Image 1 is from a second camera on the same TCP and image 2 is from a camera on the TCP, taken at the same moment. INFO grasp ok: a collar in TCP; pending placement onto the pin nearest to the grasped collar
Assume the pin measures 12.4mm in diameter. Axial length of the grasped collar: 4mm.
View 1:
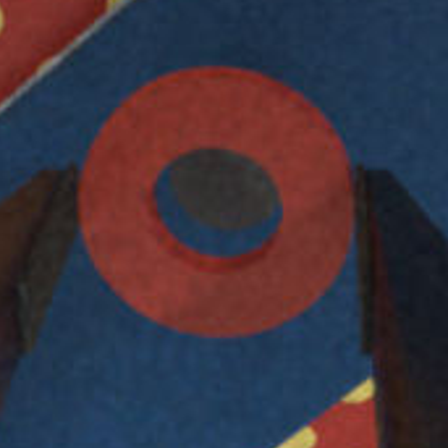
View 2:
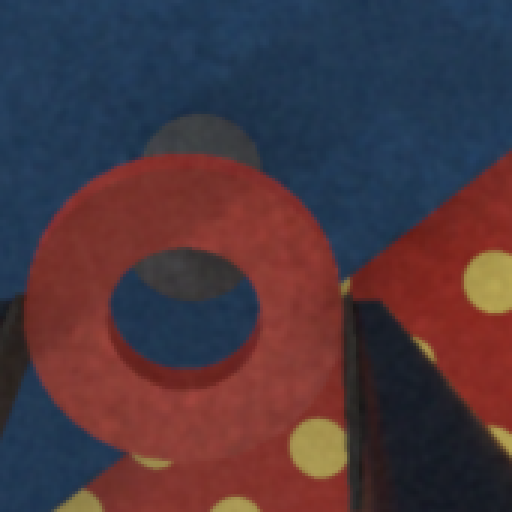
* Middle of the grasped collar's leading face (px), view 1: (220, 196)
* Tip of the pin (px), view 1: (228, 176)
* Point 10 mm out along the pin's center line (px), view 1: (222, 210)
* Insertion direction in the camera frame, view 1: [0.00, -0.34, 0.94]
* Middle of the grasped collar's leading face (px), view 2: (185, 300)
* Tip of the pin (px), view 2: (190, 238)
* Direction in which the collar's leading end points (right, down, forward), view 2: [-0.05, -0.39, 0.92]
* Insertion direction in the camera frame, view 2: [0.00, -0.39, 0.92]
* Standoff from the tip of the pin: 10.5 mm
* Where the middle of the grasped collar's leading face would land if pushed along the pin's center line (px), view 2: (192, 255)
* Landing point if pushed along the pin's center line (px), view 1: (227, 160)
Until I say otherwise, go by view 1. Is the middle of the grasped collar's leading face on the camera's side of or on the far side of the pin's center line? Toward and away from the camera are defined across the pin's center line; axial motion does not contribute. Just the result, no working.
Camera's side
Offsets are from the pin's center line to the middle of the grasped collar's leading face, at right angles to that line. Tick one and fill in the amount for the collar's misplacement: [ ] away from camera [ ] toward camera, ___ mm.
Toward camera, 1.7 mm
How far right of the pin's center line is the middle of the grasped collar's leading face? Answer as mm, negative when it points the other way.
-0.4
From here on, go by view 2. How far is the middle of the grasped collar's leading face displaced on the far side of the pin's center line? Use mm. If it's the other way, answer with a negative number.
+1.7
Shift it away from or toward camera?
Toward
